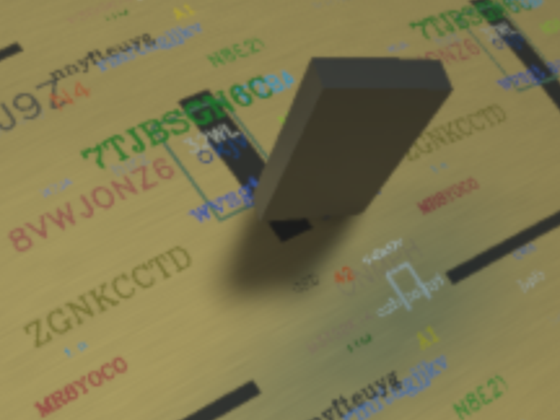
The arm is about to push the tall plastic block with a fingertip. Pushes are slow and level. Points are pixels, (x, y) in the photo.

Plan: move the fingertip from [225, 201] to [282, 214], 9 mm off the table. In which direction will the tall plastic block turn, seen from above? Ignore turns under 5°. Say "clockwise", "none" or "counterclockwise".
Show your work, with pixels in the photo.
In the photo, it goes mostly right.
The center of mass is at [342, 146]. Projected to the push's height, it's at [313, 195].
The push's line passes below the center of mass.
Pushing right, below the center of mass, turns it counterclockwise.
Answer: counterclockwise
